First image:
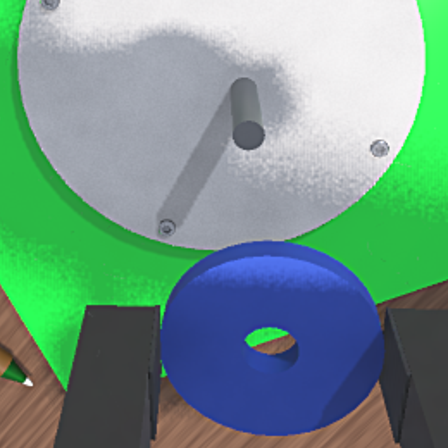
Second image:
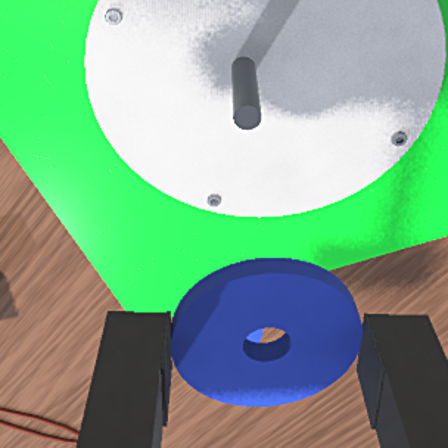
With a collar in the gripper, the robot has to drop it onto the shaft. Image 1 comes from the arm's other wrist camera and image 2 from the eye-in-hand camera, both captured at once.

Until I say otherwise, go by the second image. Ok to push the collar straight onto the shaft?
Not yet. Swing the collar's back end 4 degrees to the left, pivoting on its leading end. Then push it straight on.
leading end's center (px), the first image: (270, 331)
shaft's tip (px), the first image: (248, 135)
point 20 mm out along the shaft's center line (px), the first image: (252, 166)
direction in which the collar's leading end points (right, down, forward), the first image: [0.07, -0.33, 0.94]
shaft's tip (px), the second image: (247, 118)
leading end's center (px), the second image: (264, 326)
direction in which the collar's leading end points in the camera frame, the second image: [-0.05, -0.46, 0.88]
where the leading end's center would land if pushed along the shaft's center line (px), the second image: (247, 117)
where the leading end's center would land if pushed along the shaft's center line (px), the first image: (248, 135)
